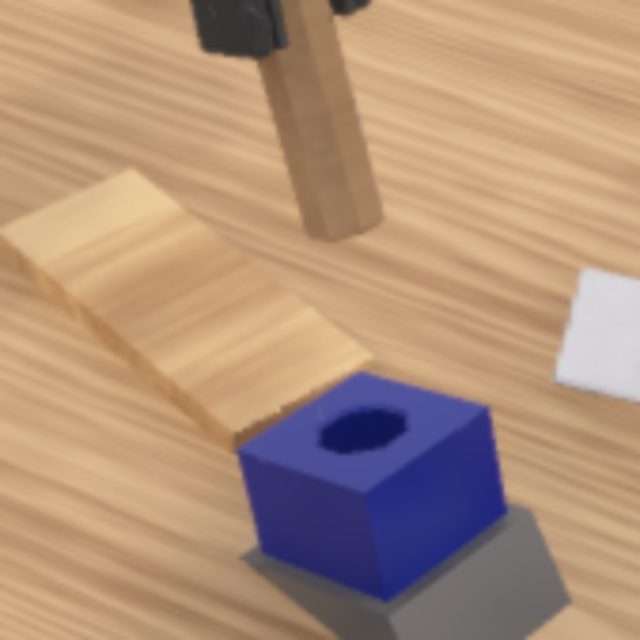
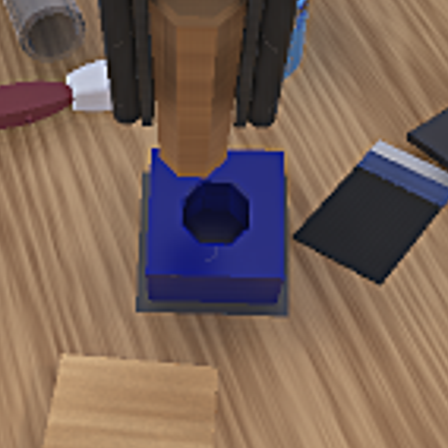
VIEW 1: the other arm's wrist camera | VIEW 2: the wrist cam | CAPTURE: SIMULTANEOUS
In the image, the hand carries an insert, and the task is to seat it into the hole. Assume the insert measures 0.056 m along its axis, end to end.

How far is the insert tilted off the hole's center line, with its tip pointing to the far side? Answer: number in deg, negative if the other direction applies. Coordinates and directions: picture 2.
5.9

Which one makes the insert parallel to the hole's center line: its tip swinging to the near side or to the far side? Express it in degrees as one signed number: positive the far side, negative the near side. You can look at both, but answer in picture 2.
-5.9

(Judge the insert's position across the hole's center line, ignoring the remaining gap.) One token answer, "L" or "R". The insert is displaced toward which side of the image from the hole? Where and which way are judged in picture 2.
L
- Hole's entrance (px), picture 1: (361, 428)
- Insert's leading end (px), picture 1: (347, 227)
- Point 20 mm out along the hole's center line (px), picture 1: (334, 297)
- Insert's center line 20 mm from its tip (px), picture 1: (307, 83)
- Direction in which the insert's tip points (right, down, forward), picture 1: [0.28, 0.88, 0.38]
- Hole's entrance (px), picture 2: (216, 211)
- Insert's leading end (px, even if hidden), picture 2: (193, 146)
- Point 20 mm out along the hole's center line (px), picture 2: (220, 168)
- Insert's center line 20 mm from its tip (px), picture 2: (194, 101)
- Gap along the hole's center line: 28 mm
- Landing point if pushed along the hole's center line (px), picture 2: (191, 210)
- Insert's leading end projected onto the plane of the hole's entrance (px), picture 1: (384, 413)

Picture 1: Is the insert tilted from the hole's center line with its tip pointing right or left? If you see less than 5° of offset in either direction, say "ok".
ok

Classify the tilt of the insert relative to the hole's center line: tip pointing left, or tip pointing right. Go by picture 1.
Right
